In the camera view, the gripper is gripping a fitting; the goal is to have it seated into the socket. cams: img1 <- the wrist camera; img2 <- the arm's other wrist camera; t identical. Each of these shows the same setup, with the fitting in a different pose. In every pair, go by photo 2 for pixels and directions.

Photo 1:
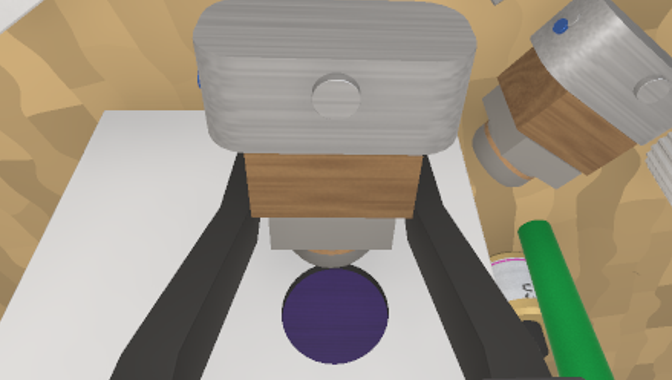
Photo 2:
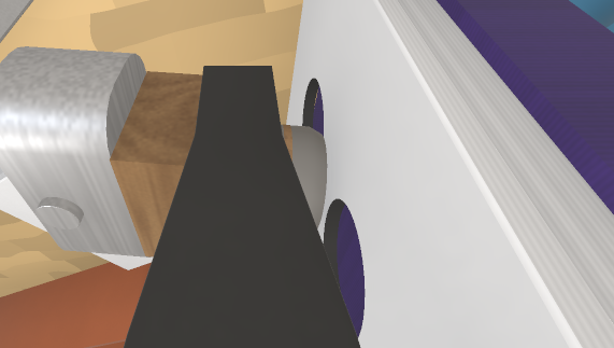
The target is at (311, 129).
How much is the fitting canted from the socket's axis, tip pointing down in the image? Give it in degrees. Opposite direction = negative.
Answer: +4

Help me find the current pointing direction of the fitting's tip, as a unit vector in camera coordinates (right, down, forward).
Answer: [1.00, 0.07, -0.04]

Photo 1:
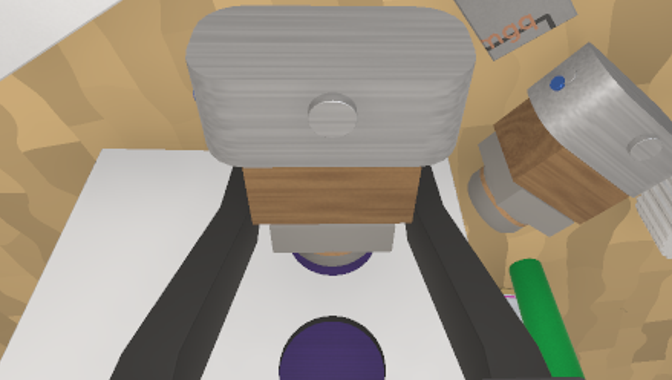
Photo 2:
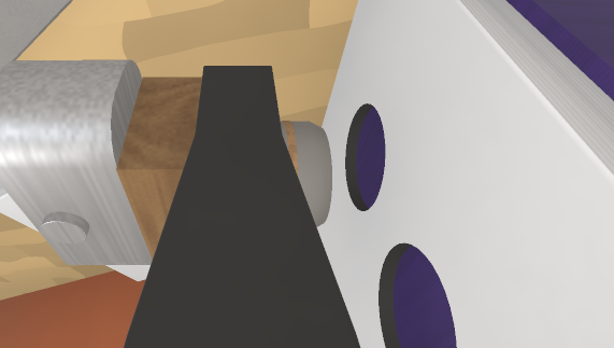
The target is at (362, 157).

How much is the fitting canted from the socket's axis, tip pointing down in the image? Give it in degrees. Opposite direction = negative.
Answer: -2

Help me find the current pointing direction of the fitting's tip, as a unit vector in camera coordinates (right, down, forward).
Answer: [1.00, 0.00, 0.00]

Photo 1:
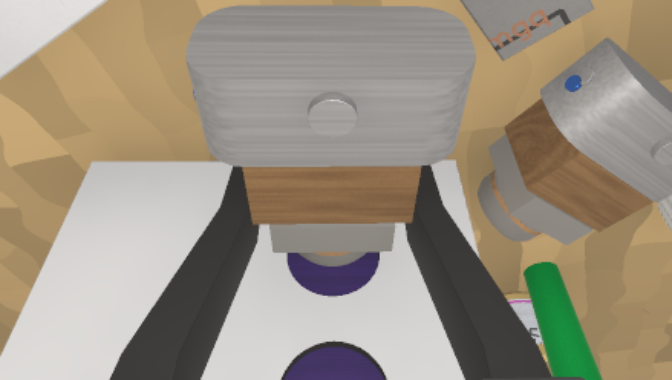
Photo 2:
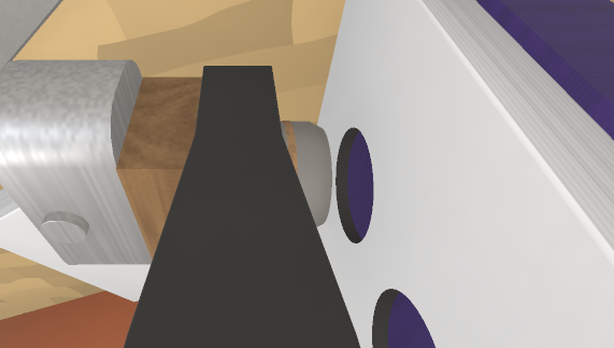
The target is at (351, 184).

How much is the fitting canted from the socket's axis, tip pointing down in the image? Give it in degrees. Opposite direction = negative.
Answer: 0

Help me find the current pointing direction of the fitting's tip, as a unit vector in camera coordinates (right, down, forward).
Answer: [1.00, 0.00, 0.00]

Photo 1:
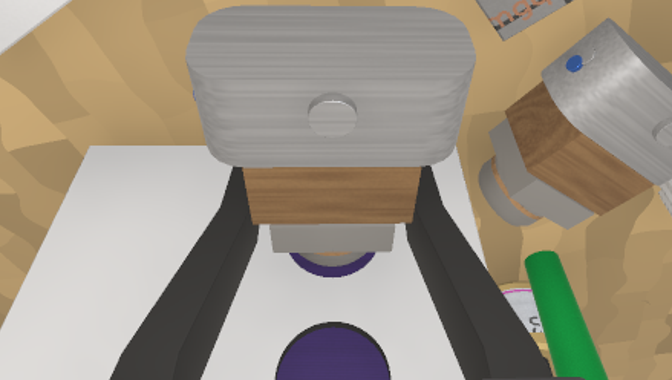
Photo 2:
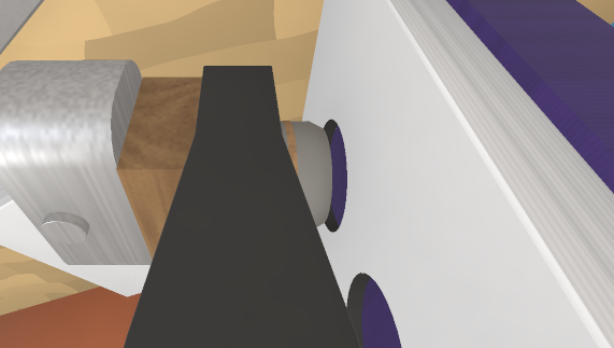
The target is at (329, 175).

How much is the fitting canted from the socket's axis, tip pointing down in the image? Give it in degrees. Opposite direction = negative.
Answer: 0

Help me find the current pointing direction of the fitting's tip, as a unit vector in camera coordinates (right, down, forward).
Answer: [1.00, 0.00, 0.00]

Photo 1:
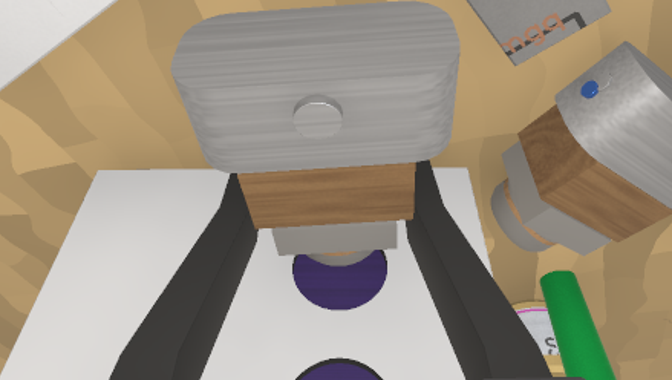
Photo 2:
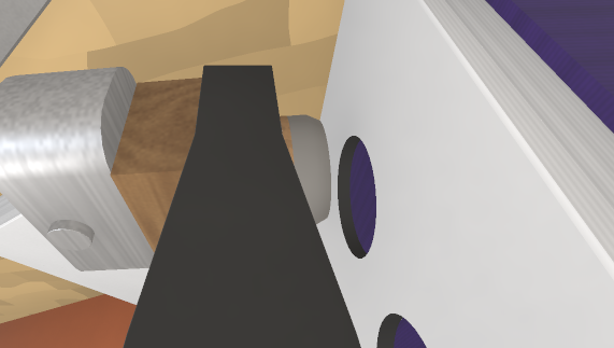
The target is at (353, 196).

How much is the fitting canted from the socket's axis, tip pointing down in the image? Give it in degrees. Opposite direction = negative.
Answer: -2

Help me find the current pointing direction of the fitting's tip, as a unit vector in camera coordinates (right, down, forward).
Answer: [1.00, -0.06, -0.06]
